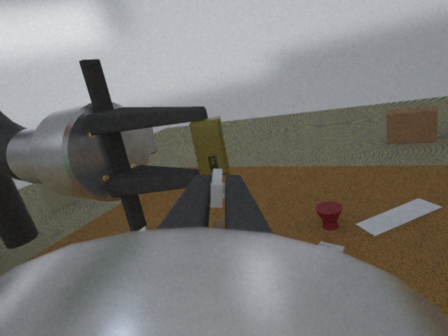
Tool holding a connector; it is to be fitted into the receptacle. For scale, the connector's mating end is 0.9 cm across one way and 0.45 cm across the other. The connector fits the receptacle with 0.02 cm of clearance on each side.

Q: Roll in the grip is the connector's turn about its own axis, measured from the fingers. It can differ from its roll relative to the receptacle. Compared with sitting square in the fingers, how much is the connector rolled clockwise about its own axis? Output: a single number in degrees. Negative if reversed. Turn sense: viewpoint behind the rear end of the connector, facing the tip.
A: 0
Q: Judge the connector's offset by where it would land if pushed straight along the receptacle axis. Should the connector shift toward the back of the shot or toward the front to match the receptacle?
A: Toward the front
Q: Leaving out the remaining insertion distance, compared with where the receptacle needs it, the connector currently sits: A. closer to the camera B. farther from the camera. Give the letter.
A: B
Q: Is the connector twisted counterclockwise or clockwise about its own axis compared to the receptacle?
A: Clockwise
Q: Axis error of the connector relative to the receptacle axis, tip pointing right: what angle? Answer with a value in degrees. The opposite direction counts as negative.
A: 0
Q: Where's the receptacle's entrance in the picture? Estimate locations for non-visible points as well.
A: [213, 163]
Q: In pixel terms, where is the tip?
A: [217, 177]
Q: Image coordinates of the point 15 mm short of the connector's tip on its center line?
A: [217, 187]
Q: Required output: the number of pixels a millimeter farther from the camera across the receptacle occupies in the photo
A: 1.7
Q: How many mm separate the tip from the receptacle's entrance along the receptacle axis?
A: 18 mm
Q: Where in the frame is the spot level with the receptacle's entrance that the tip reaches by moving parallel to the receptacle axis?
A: [218, 167]
